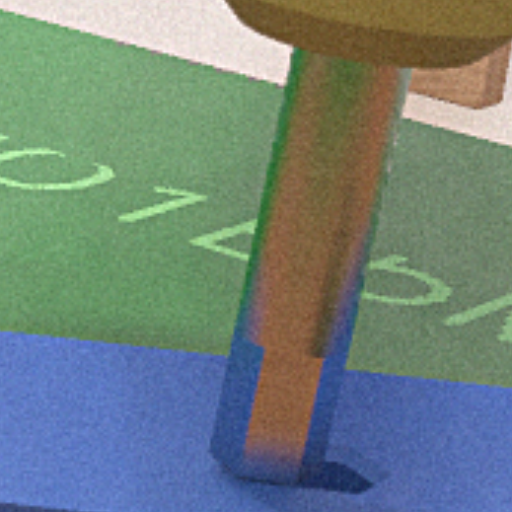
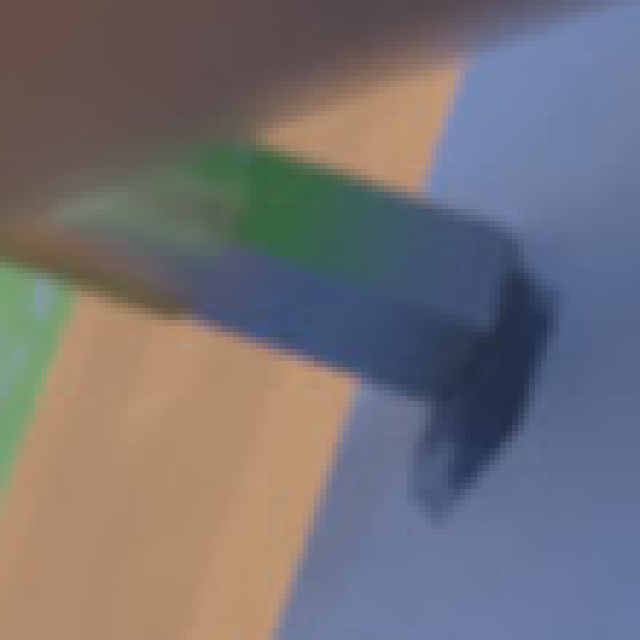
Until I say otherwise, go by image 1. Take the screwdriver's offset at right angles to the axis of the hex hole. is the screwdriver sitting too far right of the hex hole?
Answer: no
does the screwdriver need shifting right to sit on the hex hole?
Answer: yes
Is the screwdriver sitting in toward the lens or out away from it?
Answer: in
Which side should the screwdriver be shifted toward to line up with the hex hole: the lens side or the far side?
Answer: the far side
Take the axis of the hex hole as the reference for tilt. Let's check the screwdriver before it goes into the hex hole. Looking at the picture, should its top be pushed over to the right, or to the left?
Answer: Left
